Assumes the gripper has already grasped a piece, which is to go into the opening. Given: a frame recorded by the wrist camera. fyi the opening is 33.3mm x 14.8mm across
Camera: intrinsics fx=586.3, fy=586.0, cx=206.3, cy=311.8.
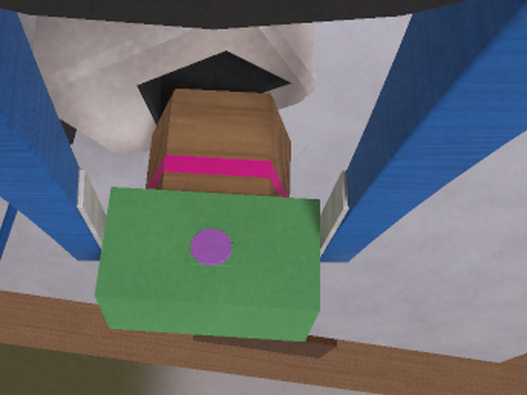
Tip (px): (222, 112)
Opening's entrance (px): (201, 88)
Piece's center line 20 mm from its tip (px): (216, 189)
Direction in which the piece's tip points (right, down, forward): [0.07, -0.93, 0.36]
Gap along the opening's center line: 5 mm
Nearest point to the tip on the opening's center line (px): (200, 107)
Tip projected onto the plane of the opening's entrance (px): (222, 94)
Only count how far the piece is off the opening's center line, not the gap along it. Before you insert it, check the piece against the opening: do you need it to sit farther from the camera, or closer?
Closer
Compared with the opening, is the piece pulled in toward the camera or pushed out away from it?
Pushed out
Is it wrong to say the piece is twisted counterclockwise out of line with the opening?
Yes
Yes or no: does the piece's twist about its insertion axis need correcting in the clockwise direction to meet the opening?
No
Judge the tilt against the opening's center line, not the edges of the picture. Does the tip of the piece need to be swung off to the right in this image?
No.
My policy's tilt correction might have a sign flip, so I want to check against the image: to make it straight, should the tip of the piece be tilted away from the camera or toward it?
The tip should be tilted toward the camera.
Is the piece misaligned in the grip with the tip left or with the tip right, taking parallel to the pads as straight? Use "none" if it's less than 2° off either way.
Right
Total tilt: 9°
